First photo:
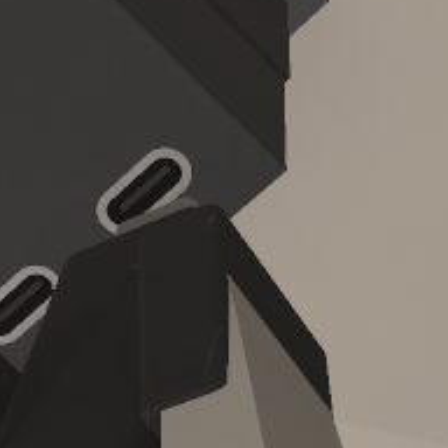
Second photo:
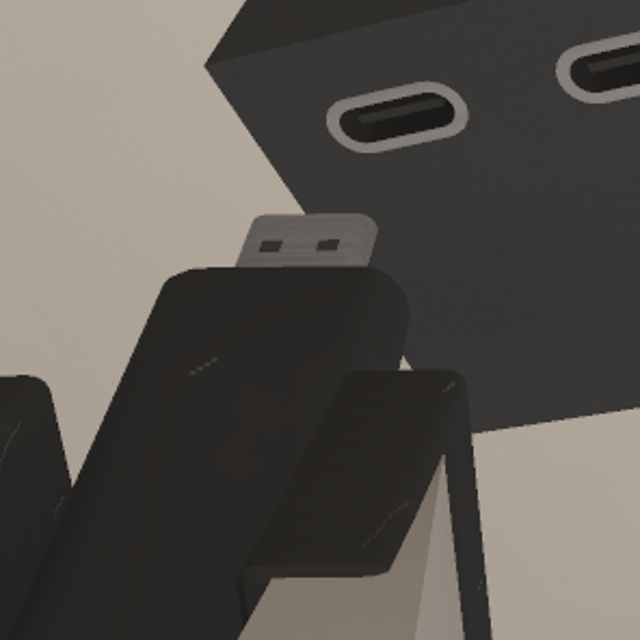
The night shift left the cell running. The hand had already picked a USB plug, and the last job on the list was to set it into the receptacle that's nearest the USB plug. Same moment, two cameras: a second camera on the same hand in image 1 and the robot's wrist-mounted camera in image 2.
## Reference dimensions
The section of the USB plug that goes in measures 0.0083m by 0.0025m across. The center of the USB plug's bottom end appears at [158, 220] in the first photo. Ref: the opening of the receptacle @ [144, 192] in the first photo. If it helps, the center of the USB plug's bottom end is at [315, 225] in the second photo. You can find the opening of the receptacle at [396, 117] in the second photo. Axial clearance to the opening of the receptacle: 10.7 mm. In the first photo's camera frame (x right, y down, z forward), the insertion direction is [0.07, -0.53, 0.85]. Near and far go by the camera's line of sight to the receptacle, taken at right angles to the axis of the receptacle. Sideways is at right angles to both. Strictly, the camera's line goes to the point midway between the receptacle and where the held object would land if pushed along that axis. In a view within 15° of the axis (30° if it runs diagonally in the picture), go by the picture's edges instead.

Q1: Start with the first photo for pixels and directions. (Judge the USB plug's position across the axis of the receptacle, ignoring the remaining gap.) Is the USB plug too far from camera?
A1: No
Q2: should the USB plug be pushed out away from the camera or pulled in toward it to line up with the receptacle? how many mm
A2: pushed out away from the camera, 2 mm
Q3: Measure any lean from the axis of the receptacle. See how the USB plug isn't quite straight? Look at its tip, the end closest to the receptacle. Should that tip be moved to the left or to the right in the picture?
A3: Left
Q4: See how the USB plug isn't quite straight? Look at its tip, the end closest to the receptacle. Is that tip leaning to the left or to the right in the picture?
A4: Right
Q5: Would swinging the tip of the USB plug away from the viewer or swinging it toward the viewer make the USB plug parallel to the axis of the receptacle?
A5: Away
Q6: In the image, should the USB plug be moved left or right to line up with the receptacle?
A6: Left
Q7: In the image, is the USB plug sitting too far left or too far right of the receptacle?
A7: Right
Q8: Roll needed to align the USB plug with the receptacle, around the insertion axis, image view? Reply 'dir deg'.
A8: ccw 17.2
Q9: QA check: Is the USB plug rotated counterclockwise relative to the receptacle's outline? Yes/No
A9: No
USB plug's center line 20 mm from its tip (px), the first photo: [123, 338]
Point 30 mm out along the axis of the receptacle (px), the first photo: [117, 348]
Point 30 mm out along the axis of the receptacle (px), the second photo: [251, 449]
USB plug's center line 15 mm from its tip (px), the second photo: [256, 398]
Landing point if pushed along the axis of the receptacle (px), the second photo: [361, 126]
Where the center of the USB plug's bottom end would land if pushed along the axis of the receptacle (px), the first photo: [164, 172]
